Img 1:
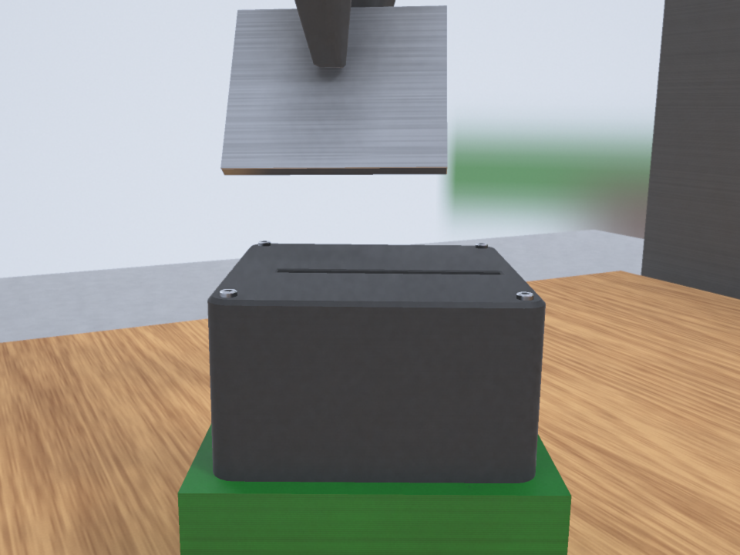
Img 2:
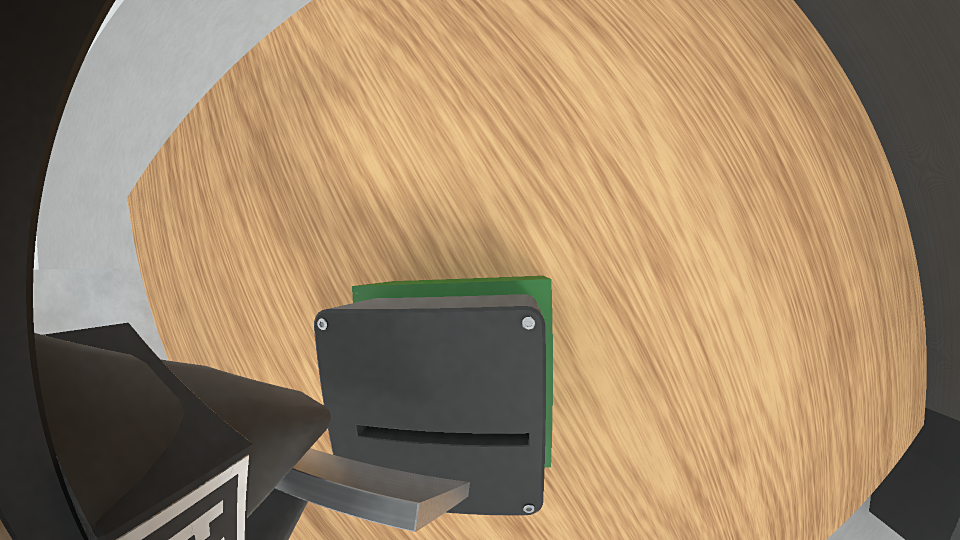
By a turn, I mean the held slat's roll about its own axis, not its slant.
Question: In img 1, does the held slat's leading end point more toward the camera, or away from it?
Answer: toward

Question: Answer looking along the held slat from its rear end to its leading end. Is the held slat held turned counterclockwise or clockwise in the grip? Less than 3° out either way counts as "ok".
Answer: counterclockwise
